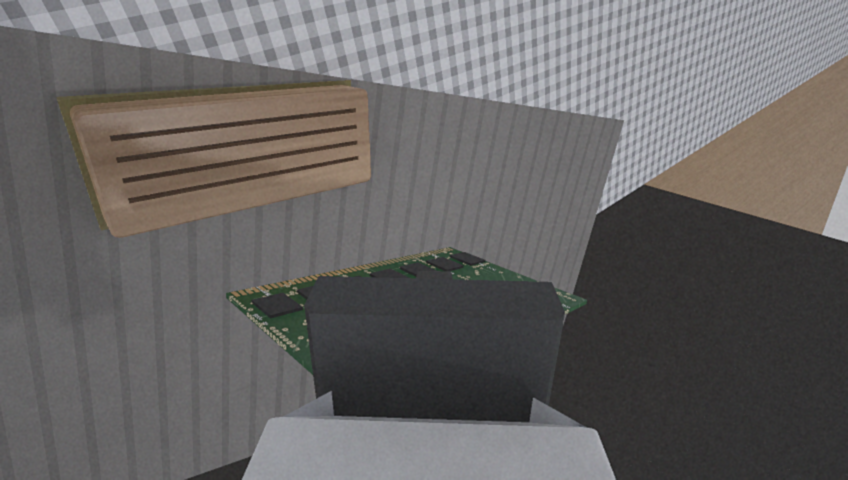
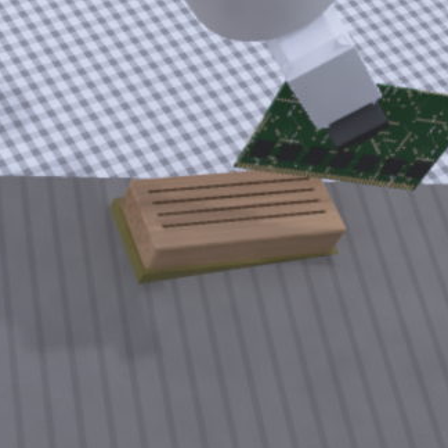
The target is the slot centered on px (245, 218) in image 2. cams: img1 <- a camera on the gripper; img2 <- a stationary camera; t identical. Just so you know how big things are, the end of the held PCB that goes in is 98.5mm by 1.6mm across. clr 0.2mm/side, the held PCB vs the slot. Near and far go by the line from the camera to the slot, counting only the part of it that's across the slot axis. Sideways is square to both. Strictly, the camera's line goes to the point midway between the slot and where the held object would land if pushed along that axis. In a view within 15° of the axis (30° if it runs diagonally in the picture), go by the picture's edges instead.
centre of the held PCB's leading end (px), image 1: (361, 266)
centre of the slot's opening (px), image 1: (260, 176)
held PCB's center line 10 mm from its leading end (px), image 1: (378, 275)
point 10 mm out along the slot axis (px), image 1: (269, 181)
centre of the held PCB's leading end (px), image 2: (324, 178)
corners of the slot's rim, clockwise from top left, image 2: (165, 224), (322, 210), (323, 213), (166, 227)
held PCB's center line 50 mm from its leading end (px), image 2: (373, 108)
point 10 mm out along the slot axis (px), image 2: (252, 207)
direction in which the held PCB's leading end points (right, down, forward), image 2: [-0.25, 0.68, 0.69]
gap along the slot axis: 62.1 mm
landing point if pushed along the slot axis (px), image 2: (278, 250)
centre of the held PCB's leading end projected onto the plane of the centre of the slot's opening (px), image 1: (289, 216)
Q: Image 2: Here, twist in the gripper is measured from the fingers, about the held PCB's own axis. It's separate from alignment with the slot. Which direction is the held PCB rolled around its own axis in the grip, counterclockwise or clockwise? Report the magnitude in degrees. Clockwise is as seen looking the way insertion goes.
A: clockwise, 10°
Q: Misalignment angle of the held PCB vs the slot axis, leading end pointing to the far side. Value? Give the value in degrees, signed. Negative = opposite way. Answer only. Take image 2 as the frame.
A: -5
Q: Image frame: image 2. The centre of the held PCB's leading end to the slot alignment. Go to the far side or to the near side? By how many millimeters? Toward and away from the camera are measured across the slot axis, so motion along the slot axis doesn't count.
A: far side, 7.2 mm
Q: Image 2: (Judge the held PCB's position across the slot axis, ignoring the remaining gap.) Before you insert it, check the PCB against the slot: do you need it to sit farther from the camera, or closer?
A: Farther
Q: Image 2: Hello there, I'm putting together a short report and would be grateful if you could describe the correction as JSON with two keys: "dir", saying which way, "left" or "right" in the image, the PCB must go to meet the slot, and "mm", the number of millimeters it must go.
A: {"dir": "left", "mm": 22.6}
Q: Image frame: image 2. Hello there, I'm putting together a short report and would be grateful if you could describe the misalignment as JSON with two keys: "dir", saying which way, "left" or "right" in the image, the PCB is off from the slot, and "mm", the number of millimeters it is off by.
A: {"dir": "right", "mm": 22.6}
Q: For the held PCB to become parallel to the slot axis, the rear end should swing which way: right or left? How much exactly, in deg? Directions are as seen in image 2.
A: left, 1°
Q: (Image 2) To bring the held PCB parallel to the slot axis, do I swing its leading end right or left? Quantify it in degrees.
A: right, 1°
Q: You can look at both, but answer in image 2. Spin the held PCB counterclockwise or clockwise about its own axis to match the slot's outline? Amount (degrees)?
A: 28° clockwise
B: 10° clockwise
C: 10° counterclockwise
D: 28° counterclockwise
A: C
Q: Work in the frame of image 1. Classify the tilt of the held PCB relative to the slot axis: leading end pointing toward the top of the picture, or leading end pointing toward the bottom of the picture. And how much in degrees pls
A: down, 2°
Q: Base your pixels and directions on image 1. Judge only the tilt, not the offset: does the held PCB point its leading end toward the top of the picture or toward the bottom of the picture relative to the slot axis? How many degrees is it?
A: down, 2°
